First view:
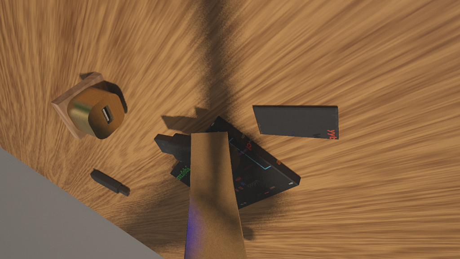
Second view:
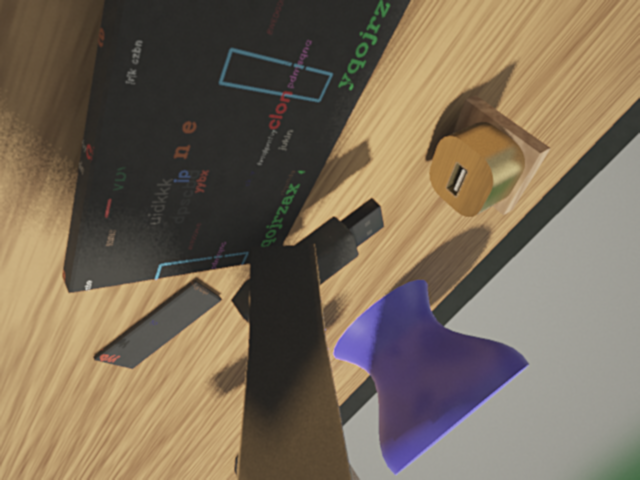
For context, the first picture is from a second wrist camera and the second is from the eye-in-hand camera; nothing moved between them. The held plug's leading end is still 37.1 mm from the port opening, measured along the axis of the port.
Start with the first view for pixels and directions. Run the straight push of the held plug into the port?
No. Swing the held plug's rear end 7.8° down in the image and 15.4° away from the camera, pivoting on its leading end. Roll it 2.6° clockwise, as seen from its rear end. Move the held plug 4.3 mm up in the image and 4.7 mm towards the camera. Then push it straight in.
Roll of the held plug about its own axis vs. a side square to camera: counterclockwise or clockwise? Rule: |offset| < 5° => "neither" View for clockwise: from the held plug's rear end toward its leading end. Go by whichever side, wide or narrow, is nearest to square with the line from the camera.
Clockwise
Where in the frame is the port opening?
(107, 114)
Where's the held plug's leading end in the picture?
(160, 143)
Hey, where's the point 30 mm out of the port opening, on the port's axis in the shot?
(149, 130)
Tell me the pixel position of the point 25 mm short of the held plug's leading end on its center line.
(194, 150)
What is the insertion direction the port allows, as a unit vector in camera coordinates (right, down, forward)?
[-0.92, -0.32, 0.23]
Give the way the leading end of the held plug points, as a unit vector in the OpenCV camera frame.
[-0.88, -0.13, 0.46]
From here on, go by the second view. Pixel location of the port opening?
(456, 180)
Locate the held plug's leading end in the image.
(378, 212)
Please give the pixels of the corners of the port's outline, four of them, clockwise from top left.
(457, 162), (467, 171), (456, 196), (446, 188)
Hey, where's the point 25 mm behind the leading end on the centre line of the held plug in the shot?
(312, 261)
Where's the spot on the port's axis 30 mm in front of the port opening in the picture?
(390, 214)
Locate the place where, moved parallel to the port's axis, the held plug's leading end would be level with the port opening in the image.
(464, 168)
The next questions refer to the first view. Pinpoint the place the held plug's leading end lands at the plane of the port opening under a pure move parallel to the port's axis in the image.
(109, 123)
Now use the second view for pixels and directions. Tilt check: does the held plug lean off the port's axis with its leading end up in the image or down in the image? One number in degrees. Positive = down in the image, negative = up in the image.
-9.8
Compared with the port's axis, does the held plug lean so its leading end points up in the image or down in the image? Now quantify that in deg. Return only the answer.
9.8° up
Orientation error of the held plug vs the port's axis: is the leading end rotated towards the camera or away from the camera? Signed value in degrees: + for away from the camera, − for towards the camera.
-14.2
